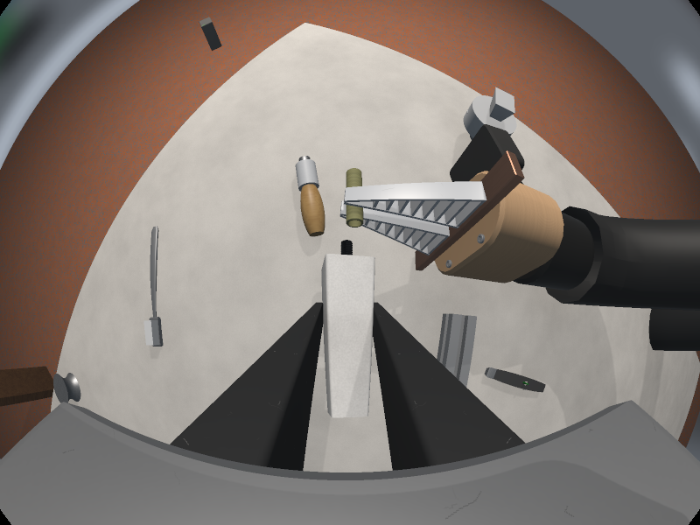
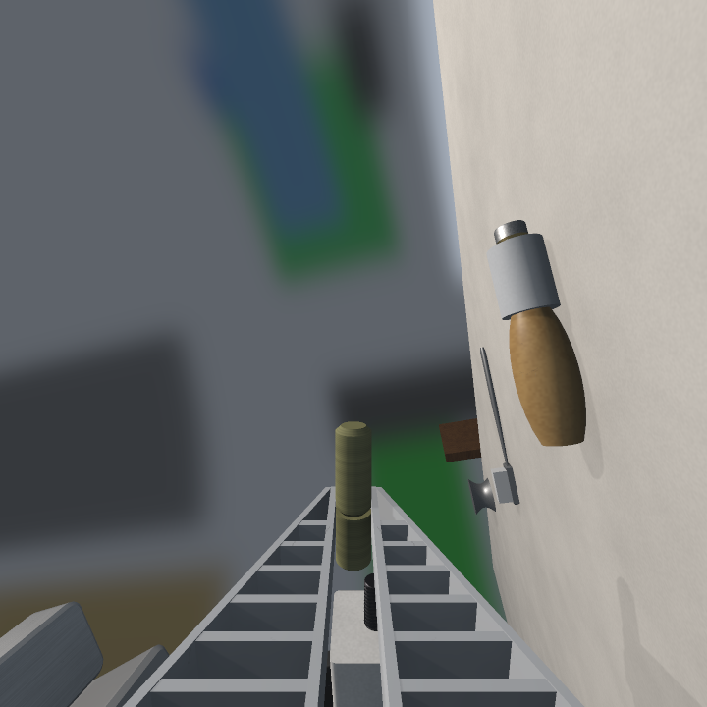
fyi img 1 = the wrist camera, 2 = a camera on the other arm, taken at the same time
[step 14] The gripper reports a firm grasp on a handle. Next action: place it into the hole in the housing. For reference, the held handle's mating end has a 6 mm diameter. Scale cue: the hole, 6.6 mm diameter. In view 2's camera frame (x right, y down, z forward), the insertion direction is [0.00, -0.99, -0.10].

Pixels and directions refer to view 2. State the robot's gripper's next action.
Move the handle 6 mm left and 3 mm towards the camera. Then slide it straight in.

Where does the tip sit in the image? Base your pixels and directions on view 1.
(346, 242)

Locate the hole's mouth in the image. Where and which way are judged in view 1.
(354, 223)

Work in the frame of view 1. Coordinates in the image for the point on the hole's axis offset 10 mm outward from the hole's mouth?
(355, 241)

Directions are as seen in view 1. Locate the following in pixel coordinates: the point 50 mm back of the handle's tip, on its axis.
(346, 342)

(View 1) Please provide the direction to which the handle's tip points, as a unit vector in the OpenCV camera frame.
[-0.01, -0.92, 0.39]

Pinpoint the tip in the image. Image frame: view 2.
(375, 580)

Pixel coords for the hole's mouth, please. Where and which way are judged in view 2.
(353, 559)

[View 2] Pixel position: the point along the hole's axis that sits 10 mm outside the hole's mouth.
(353, 596)

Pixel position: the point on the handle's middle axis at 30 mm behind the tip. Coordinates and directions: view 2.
(374, 681)

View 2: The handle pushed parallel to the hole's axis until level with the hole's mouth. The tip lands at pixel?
(375, 551)

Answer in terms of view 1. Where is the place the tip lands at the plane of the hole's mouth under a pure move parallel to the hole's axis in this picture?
(346, 228)
